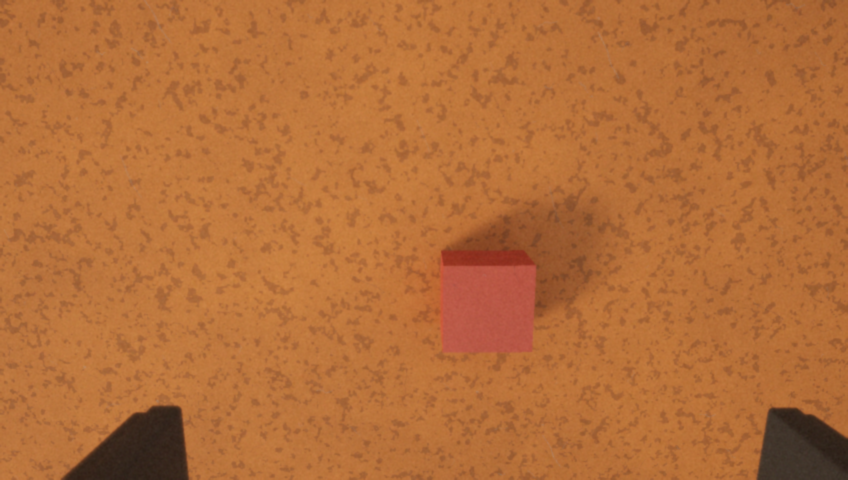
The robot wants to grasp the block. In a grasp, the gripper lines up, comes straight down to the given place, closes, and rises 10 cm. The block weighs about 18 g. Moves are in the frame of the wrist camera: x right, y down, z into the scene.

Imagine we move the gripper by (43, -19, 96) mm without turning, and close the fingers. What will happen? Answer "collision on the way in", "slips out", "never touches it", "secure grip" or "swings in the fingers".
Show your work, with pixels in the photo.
Open fingertips: (427, 300) and (707, 301)
Their height above the table: 10 mm
Way in: clear.
The fingers overlap it by 12 mm from their tips.
Width at the pads: 30 mm
Once gripped, the pads press on it head-on.
Weight: about 18 g
Center of mass: (484, 299), 1 mm horizontally from the middle of where it's gripped
The pads can hold that.
Answer: secure grip

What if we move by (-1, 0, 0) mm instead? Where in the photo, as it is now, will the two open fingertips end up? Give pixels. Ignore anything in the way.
(183, 468) and (750, 469)

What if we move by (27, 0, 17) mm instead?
(353, 432) and (830, 433)

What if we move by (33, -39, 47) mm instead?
(390, 244) and (769, 246)

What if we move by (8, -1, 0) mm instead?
(233, 461) and (799, 462)

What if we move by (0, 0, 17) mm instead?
(224, 433) and (706, 434)

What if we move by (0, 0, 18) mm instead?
(226, 432) and (704, 433)
